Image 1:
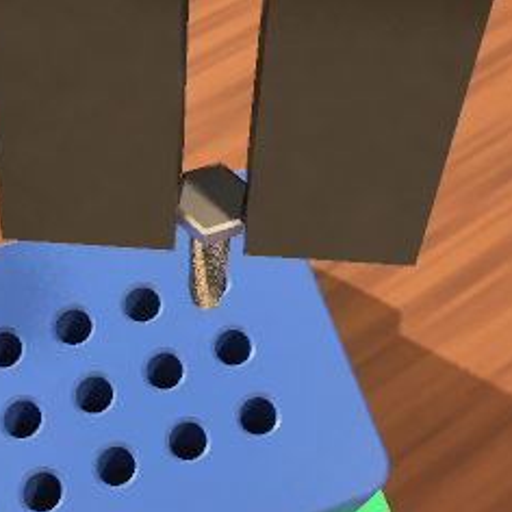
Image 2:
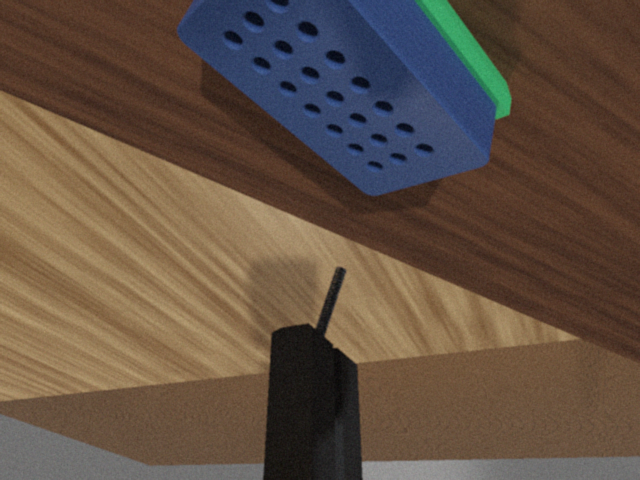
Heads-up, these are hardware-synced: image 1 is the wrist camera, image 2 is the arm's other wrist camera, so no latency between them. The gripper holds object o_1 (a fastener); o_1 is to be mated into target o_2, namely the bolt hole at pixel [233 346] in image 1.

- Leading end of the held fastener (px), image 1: (206, 293)
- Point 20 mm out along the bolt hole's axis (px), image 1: (240, 293)
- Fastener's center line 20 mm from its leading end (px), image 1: (211, 217)
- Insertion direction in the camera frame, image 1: [-0.03, 0.43, 0.90]
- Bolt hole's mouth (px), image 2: (398, 159)
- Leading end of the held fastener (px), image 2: (341, 268)
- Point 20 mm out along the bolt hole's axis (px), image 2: (382, 220)
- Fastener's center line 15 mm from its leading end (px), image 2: (322, 326)
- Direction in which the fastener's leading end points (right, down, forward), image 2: [0.32, -0.86, 0.39]
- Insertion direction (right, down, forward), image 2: [0.28, -0.86, 0.42]
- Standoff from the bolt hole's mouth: 36.4 mm
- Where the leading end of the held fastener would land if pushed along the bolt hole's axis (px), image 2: (375, 151)
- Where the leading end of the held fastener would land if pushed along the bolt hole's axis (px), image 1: (202, 391)

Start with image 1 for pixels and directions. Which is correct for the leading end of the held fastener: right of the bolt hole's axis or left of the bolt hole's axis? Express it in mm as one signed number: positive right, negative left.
-3.7

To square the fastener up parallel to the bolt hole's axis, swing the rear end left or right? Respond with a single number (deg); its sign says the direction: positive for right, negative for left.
0

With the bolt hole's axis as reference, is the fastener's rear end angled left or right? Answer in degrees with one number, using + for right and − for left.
0

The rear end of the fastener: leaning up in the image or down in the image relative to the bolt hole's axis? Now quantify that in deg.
Down, 3 degrees

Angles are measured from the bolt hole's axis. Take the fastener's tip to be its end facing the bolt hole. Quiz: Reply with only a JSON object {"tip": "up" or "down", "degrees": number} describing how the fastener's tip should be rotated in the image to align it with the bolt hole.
{"tip": "down", "degrees": 3}

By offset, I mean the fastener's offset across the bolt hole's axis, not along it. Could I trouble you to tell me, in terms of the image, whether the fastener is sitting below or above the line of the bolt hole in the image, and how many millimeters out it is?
Below, 5.4 mm

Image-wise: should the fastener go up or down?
Up

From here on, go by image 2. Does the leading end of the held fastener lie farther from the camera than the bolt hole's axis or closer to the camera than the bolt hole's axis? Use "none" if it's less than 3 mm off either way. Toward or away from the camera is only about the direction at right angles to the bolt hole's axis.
none
